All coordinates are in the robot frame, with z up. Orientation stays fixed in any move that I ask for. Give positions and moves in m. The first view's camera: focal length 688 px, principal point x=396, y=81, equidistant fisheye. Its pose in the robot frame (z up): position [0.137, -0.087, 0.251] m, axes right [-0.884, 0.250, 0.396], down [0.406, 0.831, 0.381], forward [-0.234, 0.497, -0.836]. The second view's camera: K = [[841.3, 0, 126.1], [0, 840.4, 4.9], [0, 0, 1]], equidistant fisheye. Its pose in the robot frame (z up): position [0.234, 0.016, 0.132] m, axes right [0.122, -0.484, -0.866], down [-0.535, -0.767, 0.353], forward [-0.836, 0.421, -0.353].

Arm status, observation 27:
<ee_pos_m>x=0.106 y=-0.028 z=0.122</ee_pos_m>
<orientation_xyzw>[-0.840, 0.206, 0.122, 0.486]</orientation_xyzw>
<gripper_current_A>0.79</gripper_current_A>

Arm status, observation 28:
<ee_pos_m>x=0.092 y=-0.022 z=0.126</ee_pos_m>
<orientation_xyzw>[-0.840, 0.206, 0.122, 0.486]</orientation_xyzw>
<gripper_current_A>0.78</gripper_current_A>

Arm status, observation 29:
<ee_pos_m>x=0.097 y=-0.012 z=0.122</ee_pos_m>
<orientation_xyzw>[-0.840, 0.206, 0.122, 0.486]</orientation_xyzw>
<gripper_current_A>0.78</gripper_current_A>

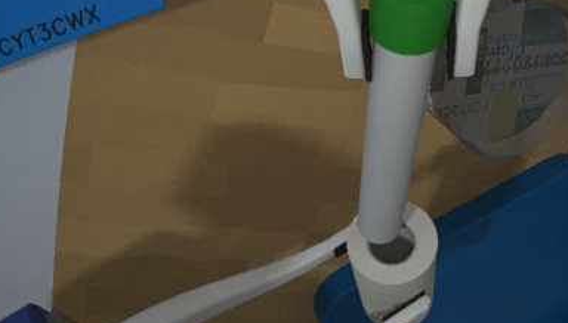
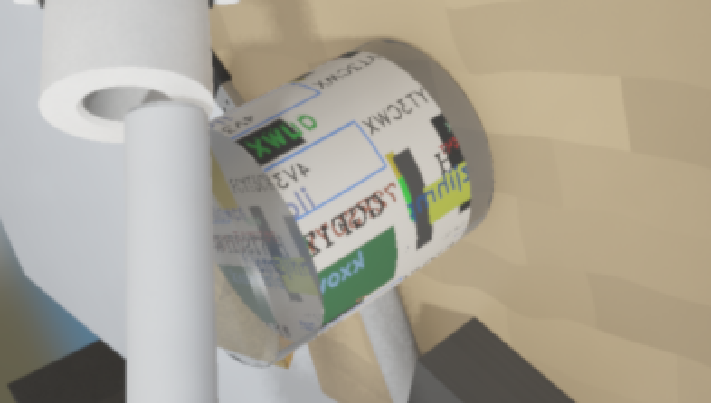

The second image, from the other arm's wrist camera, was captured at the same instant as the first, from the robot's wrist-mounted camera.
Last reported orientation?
[-0.840, 0.206, 0.122, 0.486]
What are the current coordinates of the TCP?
x=0.097 y=-0.012 z=0.122
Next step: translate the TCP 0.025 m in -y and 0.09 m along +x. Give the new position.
x=0.187 y=-0.037 z=0.122
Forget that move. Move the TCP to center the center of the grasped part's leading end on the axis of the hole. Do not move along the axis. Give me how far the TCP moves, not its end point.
x=-0.001 y=0.003 z=0.006
